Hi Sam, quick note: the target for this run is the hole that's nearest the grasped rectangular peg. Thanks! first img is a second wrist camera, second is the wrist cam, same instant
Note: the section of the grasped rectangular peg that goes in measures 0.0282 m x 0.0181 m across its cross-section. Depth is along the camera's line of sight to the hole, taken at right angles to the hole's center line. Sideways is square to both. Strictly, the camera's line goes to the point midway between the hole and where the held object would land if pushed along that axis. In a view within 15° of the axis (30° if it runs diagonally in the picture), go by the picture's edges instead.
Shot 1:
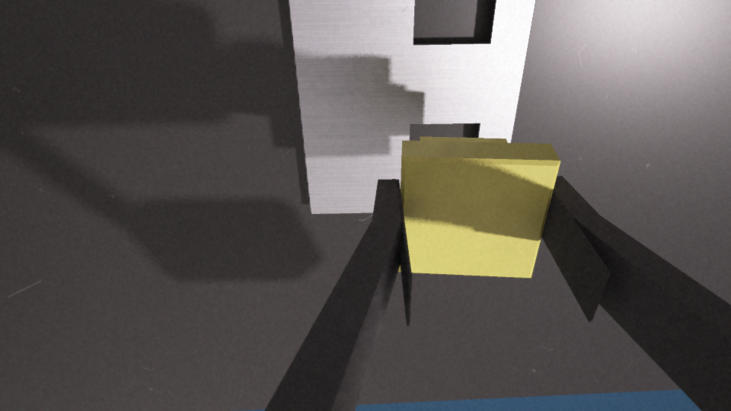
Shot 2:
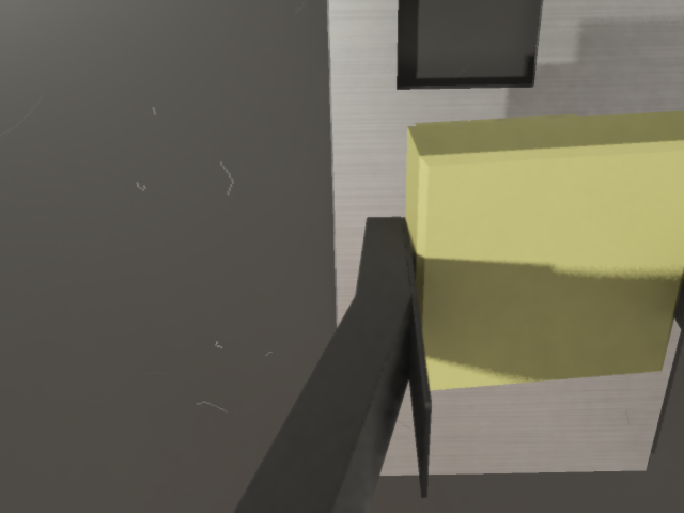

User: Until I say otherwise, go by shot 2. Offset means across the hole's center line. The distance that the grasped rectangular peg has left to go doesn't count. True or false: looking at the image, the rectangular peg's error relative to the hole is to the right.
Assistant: False
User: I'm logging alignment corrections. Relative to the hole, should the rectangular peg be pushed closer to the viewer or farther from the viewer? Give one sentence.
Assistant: It should be pushed closer to the viewer.
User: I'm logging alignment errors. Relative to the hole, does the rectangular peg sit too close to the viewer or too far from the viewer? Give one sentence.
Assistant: It sits too far from the viewer.
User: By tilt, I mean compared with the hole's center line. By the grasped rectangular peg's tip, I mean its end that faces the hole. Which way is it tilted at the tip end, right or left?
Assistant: left
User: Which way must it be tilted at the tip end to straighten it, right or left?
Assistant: right
